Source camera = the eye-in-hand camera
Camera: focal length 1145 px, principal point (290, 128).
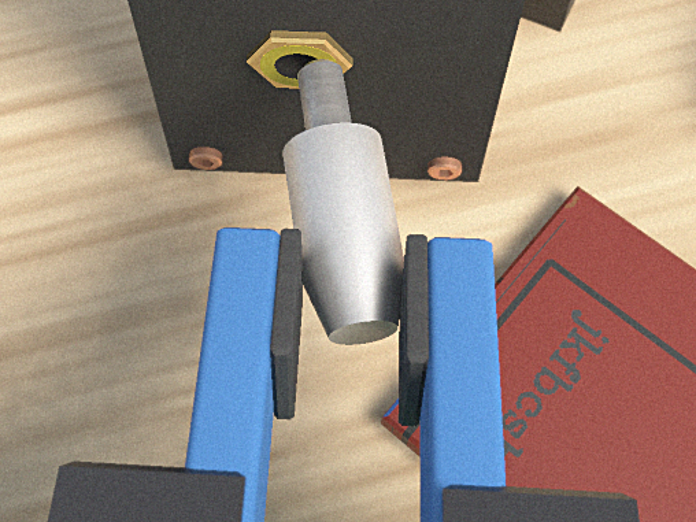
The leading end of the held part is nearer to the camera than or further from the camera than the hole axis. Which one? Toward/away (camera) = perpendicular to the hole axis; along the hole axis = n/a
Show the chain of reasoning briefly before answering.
Tip at (318, 67), hole at (299, 66)
Gap along the axis ≈ 2.2 mm
Pushed straight in, it lands at (319, 52)
Its miss has a component of 15.7 px nearer to the camera
Scale that way ≈ 4.28 px/mm
Offset = 15.7 / 4.28 = 3.7 mm
Answer: nearer
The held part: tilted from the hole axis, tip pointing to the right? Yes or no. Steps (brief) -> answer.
Tip at (318, 67)
30 mm back along its center line: (357, 301)
If it were straight, that would be at (304, 303)
The difference has a component of 53.1 px to the right
At about 9.21 px/mm, that's 53.1 / 9.21 = 5.8 mm
Its back end leans asin(5.8 / 30) = 11° that way, so its tip points to the left
Answer: no
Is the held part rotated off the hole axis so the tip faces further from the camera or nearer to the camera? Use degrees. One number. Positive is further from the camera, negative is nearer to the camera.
+1
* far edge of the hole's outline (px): (298, 79)
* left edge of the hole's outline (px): (274, 64)
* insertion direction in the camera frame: [0.06, -0.88, 0.47]
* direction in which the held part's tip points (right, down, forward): [-0.13, -0.87, 0.48]
